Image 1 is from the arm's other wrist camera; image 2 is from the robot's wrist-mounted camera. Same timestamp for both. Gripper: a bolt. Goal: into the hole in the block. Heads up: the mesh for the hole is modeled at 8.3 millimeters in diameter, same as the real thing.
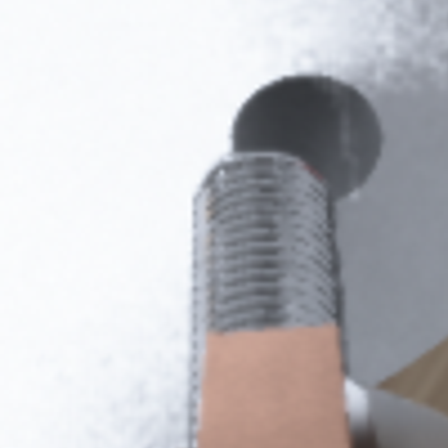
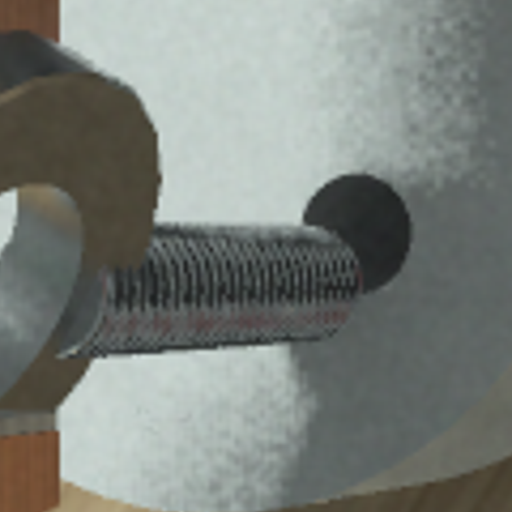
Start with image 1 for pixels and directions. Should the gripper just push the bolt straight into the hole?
No. Move the bolt 3 mm right and 3 mm to the near side. Then slide it straight in.
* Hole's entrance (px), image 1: [305, 141]
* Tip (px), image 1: [263, 208]
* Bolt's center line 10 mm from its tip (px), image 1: [267, 307]
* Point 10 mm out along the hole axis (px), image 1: [317, 232]
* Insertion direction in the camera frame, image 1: [0.09, -0.39, 0.92]
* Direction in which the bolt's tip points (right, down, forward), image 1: [0.12, -0.41, 0.90]
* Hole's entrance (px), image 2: [355, 233]
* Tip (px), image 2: [312, 283]
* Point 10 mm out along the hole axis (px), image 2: [289, 230]
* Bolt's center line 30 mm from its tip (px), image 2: [67, 290]
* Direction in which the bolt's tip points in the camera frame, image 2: [0.35, 0.00, 0.94]
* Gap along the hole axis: 1 mm
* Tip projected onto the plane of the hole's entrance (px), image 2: [318, 283]
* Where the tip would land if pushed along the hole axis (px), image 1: [263, 200]
